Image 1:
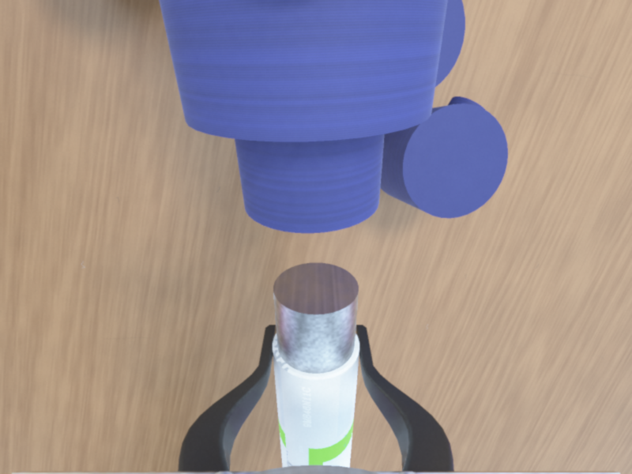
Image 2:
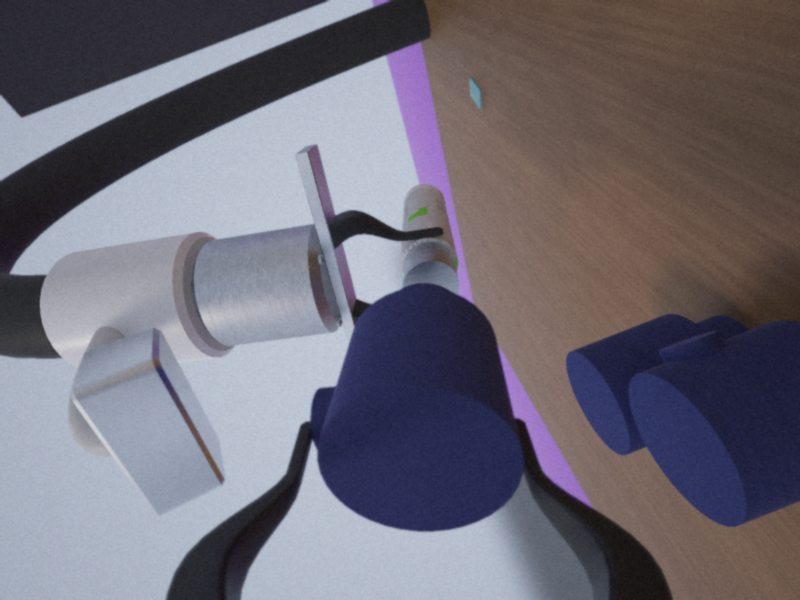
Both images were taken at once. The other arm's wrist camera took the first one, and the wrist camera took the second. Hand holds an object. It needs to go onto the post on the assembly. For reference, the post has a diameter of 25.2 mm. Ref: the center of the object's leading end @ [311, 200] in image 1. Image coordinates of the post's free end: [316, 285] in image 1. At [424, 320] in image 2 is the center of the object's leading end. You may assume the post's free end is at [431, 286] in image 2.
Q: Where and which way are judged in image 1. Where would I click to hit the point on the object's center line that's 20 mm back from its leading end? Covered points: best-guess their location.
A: [308, 115]

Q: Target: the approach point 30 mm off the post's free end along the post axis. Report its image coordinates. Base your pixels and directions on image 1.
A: [316, 190]

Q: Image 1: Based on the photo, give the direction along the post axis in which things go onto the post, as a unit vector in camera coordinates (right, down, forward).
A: [0.00, 0.88, 0.48]

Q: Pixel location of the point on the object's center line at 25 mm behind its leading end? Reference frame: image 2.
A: [422, 358]

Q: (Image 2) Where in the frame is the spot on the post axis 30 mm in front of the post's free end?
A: [434, 323]

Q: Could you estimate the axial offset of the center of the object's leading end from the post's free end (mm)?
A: 28.7 mm

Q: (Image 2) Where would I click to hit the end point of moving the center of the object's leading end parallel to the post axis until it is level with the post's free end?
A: [422, 286]

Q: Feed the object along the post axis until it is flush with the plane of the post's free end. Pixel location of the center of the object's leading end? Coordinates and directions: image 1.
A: [312, 293]

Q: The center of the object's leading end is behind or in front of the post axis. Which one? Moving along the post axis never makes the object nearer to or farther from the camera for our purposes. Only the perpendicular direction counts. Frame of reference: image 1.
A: in front

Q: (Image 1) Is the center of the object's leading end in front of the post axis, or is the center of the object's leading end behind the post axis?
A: in front

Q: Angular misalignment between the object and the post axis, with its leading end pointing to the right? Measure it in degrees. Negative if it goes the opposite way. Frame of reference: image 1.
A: 1

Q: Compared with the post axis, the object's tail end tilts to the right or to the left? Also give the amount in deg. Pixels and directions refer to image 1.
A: left, 1°

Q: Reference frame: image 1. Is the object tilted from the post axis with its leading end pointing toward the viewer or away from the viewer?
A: away

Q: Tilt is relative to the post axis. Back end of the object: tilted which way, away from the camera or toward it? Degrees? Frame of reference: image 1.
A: Toward the camera, 2°

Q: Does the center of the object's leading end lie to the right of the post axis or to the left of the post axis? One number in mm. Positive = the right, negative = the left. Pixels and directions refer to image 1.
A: -1.1

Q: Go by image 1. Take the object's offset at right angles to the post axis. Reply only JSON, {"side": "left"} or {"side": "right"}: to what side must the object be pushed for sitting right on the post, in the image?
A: {"side": "right"}

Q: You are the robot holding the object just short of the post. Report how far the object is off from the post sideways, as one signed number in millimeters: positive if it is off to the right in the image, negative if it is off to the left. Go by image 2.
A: -3.8 mm

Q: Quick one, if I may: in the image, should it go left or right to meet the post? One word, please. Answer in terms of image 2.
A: right

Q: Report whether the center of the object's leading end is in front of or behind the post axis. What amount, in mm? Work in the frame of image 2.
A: in front, 0.7 mm

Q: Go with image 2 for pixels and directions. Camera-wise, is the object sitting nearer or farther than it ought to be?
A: nearer
